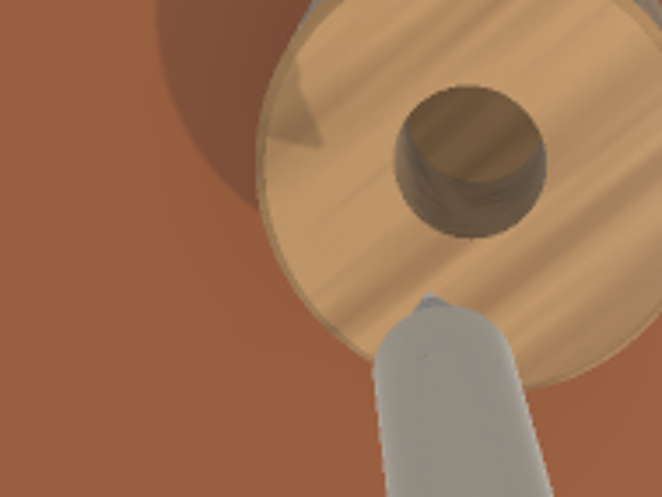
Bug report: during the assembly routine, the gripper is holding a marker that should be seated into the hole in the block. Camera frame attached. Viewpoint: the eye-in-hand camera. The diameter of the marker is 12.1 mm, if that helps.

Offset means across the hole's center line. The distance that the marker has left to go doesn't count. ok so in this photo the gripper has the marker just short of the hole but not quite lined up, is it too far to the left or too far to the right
too far to the left
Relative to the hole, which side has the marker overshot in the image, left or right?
Left
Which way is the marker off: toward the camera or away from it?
Away from the camera, 7.0 mm.
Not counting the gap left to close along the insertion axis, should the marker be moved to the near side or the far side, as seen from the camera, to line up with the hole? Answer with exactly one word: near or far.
near
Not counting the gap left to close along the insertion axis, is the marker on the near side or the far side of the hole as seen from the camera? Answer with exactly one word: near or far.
far
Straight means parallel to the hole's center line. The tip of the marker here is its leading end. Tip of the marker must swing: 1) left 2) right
2
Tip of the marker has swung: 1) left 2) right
1
